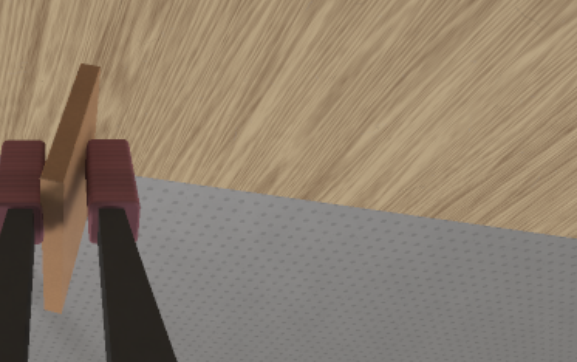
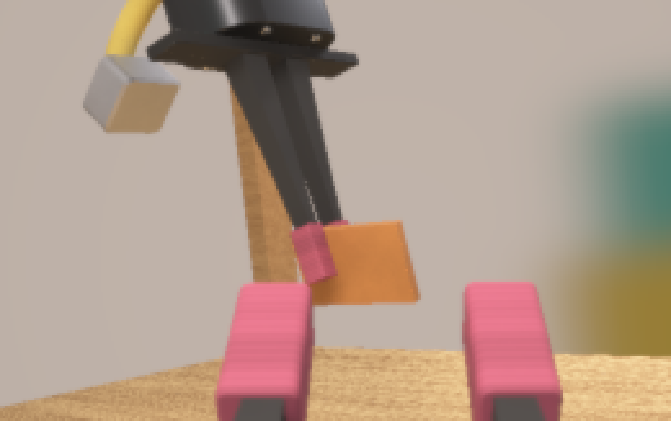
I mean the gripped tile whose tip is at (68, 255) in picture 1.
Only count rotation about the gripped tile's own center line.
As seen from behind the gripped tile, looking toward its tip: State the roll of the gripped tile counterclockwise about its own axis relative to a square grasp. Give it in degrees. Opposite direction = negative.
-14
